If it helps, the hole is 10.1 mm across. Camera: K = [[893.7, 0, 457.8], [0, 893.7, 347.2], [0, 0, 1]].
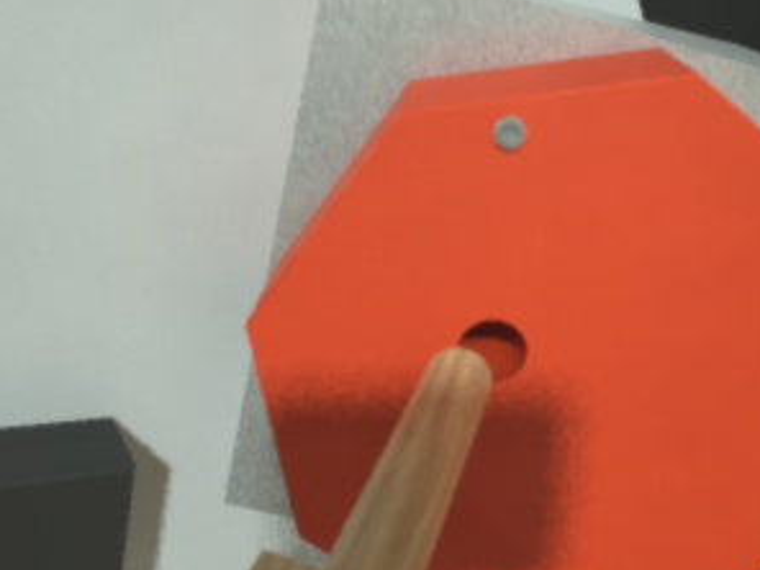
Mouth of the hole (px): [492, 351]
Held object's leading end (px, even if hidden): [460, 374]
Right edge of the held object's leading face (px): [485, 375]
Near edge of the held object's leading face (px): [459, 352]
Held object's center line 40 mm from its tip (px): [384, 548]
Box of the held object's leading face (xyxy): [437, 352, 485, 395]
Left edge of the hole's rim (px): [457, 353]
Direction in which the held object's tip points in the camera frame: [0.20, -0.43, 0.88]
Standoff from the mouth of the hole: 0.9 mm
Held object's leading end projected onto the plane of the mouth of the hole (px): [460, 371]
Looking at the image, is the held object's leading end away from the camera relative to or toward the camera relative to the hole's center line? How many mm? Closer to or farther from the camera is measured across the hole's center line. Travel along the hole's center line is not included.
Away, 3.0 mm
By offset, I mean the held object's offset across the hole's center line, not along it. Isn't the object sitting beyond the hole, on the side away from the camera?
Yes
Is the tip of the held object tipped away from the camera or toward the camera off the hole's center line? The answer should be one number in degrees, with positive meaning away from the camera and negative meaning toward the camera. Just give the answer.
1
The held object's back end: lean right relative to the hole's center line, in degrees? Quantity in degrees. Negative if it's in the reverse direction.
-12
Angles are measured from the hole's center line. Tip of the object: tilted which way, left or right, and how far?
12° to the right
